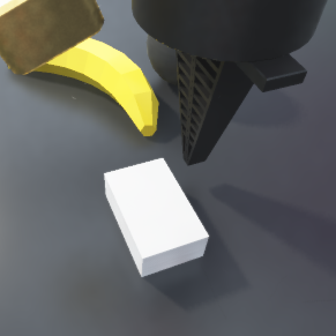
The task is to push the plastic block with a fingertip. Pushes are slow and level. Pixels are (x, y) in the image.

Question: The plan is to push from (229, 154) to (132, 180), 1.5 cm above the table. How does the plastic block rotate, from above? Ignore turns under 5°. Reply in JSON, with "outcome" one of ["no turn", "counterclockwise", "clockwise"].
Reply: {"outcome": "counterclockwise"}
